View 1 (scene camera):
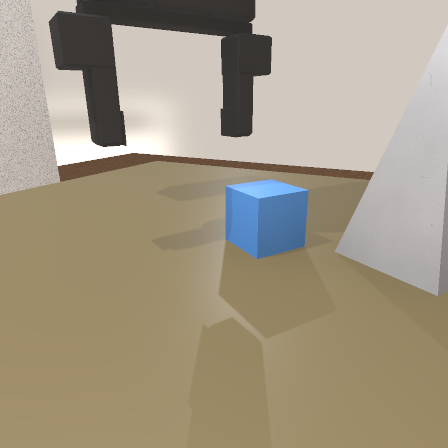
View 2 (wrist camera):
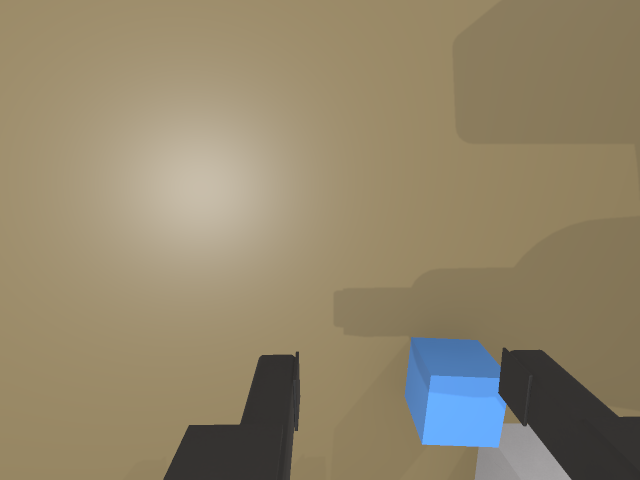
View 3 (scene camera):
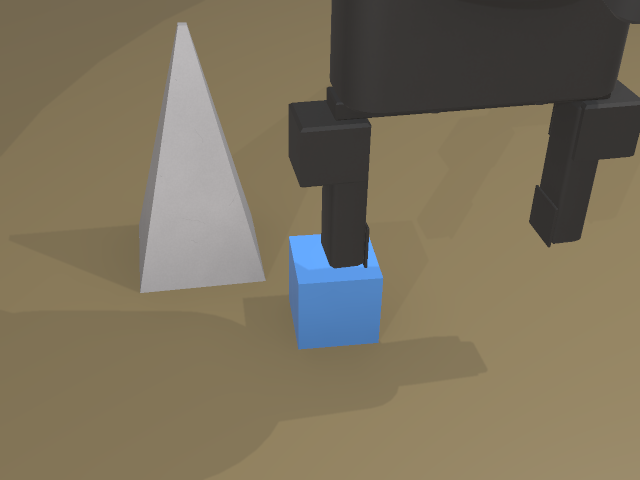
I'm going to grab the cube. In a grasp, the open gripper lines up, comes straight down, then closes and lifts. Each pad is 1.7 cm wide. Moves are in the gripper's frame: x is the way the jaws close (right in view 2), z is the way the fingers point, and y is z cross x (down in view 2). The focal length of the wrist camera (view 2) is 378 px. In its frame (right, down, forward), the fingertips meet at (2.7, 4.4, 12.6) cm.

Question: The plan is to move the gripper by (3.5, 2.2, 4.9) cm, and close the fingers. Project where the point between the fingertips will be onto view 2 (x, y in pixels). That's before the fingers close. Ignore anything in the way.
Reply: (450, 355)

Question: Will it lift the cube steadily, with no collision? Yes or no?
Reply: Yes

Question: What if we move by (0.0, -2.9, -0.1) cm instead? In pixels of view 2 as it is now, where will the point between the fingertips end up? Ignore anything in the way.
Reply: (403, 291)

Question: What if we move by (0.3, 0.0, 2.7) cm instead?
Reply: (394, 334)

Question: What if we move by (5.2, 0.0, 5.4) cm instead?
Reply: (486, 305)

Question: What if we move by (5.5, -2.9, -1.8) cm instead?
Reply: (619, 311)

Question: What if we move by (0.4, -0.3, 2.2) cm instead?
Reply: (398, 332)
